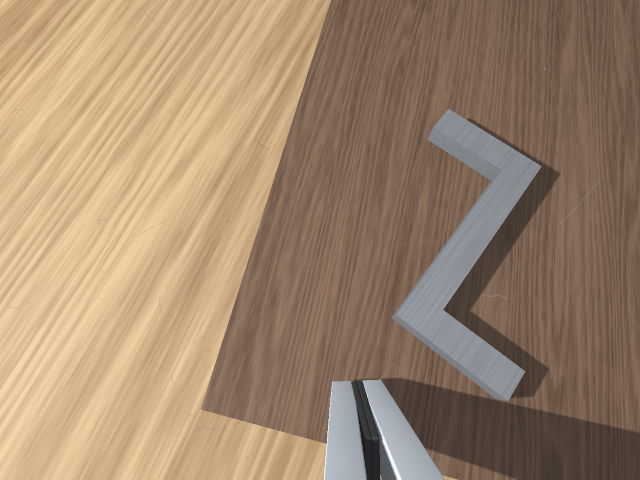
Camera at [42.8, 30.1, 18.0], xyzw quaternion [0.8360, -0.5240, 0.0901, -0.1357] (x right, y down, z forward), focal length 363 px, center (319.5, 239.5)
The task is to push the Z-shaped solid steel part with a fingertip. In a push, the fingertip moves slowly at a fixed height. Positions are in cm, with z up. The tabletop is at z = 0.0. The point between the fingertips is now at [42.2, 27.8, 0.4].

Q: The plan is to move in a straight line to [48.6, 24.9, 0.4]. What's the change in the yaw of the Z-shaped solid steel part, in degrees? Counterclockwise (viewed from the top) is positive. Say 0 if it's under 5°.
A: 13
